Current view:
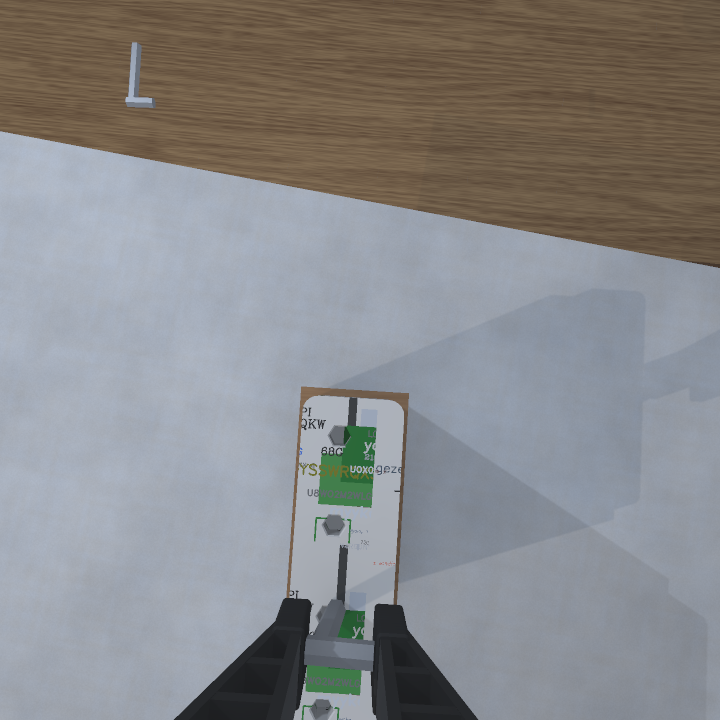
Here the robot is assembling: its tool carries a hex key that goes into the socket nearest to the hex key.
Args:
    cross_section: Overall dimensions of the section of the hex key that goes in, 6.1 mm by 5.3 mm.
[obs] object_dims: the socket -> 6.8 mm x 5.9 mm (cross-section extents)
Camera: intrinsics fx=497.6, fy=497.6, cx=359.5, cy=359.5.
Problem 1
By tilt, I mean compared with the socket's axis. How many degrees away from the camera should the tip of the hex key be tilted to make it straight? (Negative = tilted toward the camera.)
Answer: -9°
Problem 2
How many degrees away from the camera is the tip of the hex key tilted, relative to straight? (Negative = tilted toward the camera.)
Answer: 9°
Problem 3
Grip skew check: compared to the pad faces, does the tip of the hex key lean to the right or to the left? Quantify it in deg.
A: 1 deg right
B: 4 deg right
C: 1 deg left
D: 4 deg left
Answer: B
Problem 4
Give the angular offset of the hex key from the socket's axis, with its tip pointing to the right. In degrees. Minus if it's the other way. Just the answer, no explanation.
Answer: 5
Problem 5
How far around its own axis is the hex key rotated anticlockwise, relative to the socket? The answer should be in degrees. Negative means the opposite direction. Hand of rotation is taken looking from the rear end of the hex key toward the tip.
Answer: 0
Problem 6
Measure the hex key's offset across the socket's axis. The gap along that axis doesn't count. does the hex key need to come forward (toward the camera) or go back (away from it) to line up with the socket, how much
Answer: back, 2.9 mm
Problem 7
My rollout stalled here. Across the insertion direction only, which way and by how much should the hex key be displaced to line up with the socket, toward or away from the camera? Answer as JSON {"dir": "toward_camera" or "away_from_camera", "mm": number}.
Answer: {"dir": "away_from_camera", "mm": 2.9}
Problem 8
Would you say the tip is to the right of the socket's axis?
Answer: yes
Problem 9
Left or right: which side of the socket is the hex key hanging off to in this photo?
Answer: right
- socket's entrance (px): (328, 617)
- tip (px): (335, 608)
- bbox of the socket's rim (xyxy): [317, 606, 338, 627]
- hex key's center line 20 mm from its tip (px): (327, 629)
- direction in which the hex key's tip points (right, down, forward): [0.06, 0.22, 0.97]
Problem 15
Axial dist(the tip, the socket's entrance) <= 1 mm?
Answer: yes
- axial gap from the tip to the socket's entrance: 0.6 mm
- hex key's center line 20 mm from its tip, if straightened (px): (332, 642)
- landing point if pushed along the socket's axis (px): (336, 608)
